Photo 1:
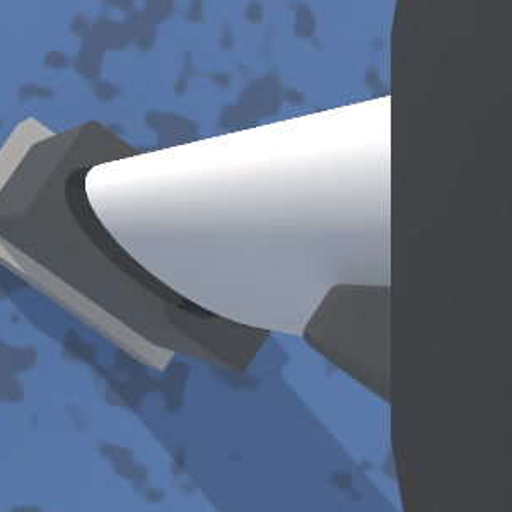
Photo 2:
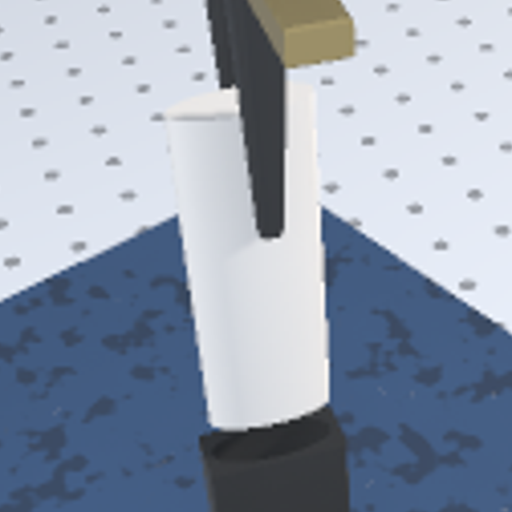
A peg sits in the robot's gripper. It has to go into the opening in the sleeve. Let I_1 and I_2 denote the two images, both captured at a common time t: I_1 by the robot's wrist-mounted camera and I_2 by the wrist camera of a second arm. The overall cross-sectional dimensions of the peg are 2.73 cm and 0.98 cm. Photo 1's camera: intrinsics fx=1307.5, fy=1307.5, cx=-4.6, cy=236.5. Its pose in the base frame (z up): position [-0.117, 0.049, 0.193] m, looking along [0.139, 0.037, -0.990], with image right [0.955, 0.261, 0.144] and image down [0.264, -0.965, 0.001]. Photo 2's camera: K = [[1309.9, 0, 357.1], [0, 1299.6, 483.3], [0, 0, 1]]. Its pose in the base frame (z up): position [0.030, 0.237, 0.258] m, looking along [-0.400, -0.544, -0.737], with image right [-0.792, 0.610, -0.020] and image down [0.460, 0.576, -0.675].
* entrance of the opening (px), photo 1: (166, 247)
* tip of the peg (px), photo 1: (190, 246)
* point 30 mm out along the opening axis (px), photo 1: (256, 249)
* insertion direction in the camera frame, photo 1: [-0.14, 0.00, 0.99]
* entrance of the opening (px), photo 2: (272, 440)
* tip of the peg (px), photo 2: (270, 408)
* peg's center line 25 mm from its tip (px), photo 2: (261, 321)
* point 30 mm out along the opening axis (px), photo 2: (262, 340)
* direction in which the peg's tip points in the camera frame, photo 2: [0.02, 0.67, 0.74]
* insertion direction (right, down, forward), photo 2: [0.02, 0.68, 0.74]
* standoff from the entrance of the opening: 10 mm
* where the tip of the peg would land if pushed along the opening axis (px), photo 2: (273, 440)
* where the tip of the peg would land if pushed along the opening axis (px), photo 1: (165, 245)
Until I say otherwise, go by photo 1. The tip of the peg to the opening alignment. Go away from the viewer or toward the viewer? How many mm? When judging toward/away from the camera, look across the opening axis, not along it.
0 mm
